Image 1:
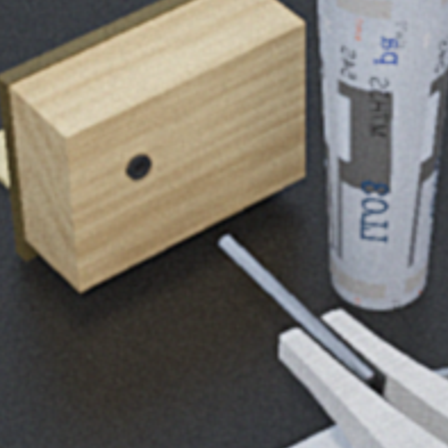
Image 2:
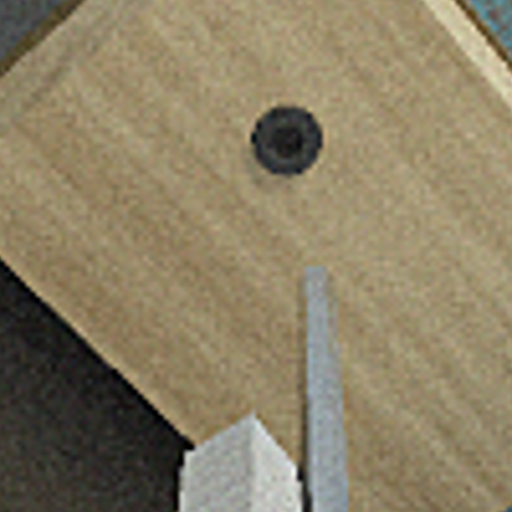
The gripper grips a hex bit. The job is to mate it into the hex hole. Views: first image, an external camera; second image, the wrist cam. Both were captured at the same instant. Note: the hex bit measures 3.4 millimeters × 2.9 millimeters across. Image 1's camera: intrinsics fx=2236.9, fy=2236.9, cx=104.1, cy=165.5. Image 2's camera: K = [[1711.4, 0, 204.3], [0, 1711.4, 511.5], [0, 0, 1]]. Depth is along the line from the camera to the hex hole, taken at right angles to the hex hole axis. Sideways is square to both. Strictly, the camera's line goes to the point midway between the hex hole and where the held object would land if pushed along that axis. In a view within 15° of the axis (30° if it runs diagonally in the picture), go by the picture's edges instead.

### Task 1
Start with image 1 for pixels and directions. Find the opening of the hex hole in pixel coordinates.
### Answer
(140, 168)
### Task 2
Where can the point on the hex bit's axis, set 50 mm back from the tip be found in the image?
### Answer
(357, 368)
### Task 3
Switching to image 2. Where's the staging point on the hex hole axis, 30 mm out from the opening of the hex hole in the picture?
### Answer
(300, 268)
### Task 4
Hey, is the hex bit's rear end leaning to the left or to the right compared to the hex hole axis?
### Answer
Left
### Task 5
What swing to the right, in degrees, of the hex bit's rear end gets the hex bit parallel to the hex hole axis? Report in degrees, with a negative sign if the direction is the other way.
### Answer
2
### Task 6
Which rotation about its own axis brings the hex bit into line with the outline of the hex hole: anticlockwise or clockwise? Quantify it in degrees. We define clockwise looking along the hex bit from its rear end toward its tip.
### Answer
Can't tell exactly from this view: probably between 27 degrees clockwise and 12 degrees anticlockwise. A closer look or another angle would help.
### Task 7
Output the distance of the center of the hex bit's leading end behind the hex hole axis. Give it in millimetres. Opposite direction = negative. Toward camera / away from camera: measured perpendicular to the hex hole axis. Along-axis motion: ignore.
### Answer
-1.4
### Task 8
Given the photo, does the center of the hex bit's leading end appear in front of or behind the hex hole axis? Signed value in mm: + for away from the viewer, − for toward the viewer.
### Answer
-1.4
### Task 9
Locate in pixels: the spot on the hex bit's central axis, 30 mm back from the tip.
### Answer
(323, 474)
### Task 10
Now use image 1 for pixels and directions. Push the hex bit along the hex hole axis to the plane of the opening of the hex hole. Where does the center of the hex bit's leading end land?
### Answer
(138, 163)
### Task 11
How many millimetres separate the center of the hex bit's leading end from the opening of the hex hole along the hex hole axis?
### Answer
35.6 mm
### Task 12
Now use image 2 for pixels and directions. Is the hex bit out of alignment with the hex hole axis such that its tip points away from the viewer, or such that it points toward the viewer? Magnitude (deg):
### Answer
Toward, 1 degree
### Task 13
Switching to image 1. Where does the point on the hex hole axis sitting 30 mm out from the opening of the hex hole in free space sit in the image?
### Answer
(212, 232)
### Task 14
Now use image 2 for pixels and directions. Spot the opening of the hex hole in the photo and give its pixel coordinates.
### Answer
(287, 143)
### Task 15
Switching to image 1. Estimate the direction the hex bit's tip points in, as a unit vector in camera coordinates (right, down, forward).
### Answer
[-0.56, -0.55, 0.61]
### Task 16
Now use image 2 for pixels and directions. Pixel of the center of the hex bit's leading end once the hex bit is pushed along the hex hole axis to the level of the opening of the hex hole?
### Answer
(297, 129)
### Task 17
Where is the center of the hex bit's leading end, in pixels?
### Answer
(316, 280)
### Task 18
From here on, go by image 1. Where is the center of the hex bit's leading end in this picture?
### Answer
(224, 241)
